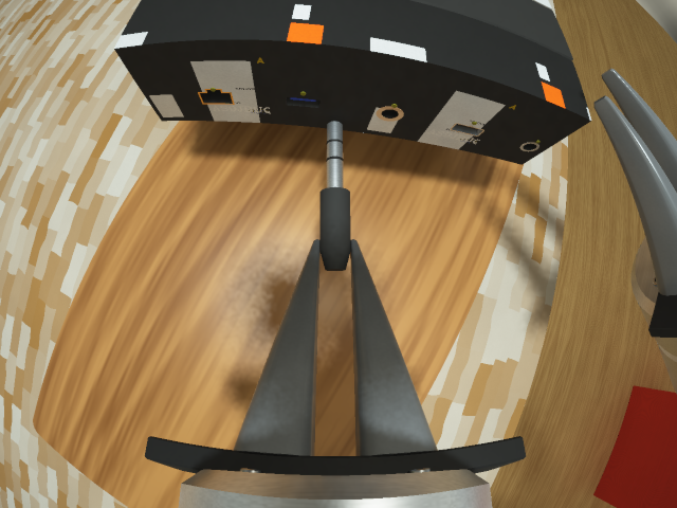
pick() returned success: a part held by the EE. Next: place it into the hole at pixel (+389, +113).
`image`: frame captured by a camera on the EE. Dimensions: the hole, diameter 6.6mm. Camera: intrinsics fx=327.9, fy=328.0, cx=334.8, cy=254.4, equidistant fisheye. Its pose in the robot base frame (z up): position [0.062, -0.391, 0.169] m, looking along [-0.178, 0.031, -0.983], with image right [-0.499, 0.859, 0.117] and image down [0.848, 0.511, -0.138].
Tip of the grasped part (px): (334, 123)
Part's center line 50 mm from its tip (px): (335, 245)
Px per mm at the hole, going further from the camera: 1.4
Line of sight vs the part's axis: 58 degrees
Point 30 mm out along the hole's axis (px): (389, 185)
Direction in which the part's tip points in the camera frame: [-0.01, -0.99, 0.16]
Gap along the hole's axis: 1.3 mm
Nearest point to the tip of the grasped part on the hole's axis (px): (389, 116)
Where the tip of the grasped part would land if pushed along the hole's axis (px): (334, 121)
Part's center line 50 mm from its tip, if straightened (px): (325, 245)

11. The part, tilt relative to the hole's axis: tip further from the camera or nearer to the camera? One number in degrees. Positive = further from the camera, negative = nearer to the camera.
0

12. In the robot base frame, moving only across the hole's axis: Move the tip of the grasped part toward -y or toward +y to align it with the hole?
+y

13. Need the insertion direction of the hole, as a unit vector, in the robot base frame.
[-0.90, -0.44, 0.00]

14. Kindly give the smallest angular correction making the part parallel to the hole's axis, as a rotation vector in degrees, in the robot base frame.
[0, 1, -4]

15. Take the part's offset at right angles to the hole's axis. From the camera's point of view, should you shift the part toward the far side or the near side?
The near side

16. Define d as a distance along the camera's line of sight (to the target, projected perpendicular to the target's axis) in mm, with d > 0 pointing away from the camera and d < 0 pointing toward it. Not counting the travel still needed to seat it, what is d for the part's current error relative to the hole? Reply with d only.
7.6

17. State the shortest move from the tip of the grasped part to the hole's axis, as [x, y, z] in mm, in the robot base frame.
[-8.8, 17.9, 11.0]
